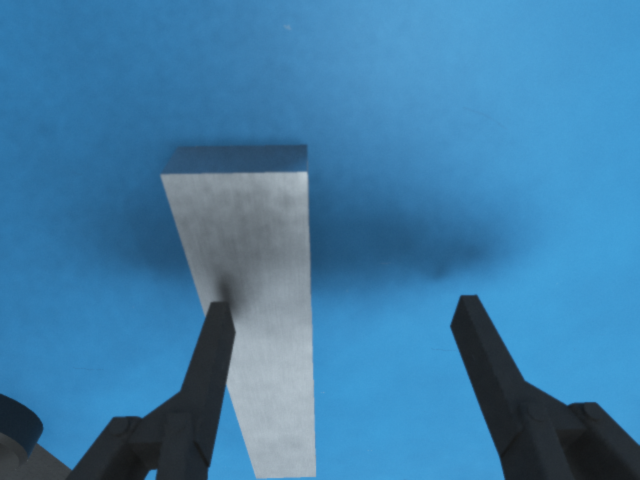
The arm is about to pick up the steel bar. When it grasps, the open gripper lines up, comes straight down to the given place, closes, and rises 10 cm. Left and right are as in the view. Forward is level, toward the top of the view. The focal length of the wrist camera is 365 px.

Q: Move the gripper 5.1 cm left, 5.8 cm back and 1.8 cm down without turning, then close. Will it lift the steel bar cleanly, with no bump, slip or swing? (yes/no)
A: yes

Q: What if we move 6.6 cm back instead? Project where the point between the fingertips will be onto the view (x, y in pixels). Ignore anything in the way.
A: [338, 401]

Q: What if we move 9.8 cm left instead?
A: [79, 320]
